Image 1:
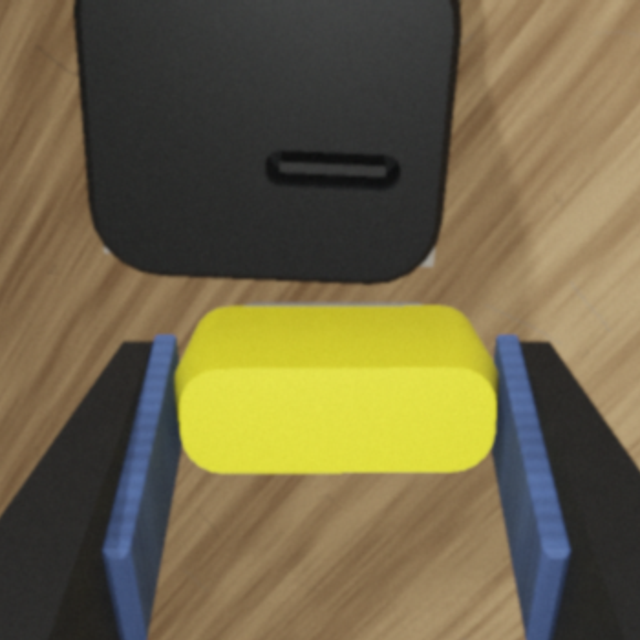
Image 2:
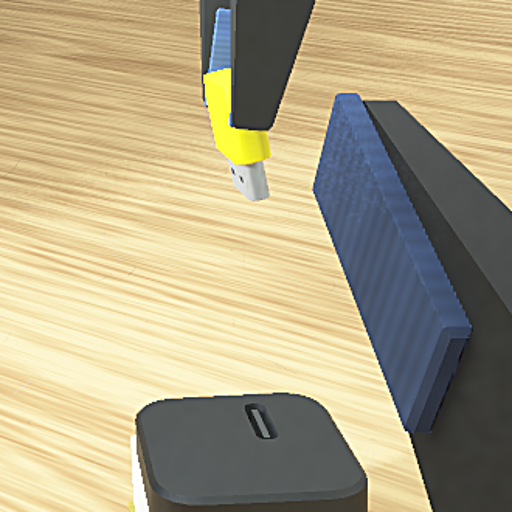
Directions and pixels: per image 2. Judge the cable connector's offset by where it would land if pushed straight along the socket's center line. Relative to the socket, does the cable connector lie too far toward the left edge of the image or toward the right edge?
It lies too far toward the left edge.
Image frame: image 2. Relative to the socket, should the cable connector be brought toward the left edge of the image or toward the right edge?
It should be brought toward the right edge.
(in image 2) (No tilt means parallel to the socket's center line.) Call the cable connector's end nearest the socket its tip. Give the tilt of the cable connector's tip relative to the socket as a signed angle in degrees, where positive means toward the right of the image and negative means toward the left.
+10.3°
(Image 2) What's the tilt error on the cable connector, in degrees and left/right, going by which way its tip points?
10.3° right
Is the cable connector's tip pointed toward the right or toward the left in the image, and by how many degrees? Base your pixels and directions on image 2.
Toward the right, 10.3°
